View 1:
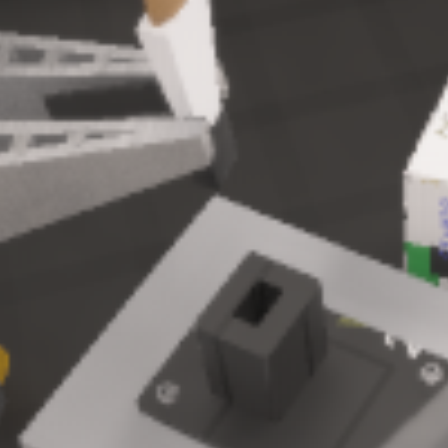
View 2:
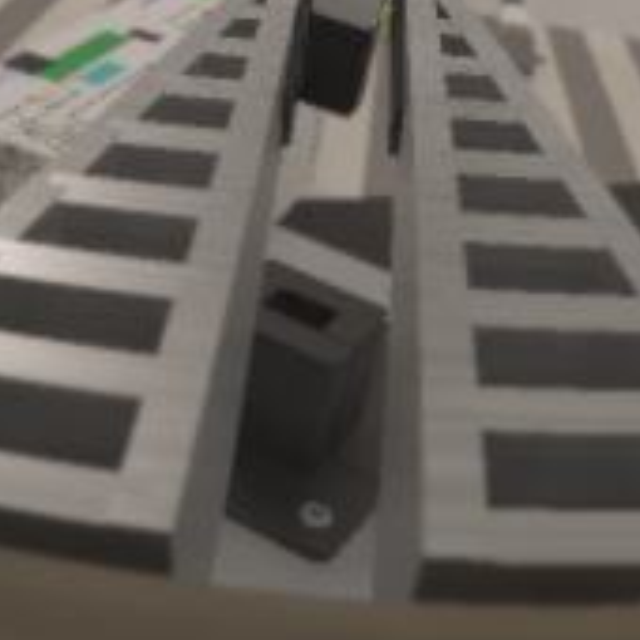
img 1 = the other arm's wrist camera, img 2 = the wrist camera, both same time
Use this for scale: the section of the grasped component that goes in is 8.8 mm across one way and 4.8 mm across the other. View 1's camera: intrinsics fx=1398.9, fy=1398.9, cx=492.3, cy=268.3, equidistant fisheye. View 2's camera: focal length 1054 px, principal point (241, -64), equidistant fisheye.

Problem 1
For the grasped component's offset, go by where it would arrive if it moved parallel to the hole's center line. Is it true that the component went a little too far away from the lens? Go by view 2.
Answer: No
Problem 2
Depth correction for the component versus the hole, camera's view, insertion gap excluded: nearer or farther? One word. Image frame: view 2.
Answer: farther
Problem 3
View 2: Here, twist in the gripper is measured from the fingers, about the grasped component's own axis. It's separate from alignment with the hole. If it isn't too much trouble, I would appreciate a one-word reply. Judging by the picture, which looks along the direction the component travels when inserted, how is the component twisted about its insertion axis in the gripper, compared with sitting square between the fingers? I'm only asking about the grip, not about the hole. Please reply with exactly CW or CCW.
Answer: CW
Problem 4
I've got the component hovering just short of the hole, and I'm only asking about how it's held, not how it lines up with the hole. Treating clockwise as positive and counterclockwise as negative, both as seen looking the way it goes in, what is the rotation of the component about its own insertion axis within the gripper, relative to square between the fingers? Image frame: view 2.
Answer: 16°
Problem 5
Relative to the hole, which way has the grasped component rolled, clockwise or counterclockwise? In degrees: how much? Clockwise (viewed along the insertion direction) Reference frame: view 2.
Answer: counterclockwise, 10 degrees
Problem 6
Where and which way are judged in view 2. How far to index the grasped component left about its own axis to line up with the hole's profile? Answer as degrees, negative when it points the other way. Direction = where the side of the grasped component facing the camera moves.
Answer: 10
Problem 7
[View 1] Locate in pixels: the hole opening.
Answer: (258, 302)
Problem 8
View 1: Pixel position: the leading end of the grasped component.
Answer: (216, 169)
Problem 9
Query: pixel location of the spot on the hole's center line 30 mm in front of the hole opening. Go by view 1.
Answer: (240, 197)
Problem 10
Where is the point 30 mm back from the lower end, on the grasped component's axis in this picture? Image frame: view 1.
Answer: (183, 48)
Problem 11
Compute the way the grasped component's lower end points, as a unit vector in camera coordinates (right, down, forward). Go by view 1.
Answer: [0.02, 0.58, 0.82]
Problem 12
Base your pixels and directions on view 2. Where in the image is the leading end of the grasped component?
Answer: (323, 101)
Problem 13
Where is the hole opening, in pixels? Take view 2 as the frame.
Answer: (300, 308)
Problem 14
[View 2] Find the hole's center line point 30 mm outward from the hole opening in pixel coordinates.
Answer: (333, 124)
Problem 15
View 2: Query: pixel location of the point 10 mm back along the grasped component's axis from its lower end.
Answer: (340, 30)
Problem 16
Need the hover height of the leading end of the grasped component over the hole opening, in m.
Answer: 0.035 m
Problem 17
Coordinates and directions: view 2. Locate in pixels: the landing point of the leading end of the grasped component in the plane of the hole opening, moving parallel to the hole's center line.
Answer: (285, 322)
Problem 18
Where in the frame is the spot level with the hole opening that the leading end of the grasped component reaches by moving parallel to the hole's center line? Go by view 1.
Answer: (238, 294)
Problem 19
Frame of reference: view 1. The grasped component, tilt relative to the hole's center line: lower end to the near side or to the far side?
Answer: far side
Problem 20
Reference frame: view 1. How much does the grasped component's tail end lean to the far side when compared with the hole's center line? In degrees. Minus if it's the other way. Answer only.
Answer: -3
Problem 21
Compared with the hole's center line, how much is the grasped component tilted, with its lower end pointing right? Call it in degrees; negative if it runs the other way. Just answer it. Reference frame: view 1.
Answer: 4
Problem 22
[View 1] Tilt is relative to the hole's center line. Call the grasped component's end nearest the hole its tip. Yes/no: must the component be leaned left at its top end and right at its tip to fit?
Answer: no
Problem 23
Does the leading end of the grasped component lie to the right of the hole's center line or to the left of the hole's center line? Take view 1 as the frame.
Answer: left
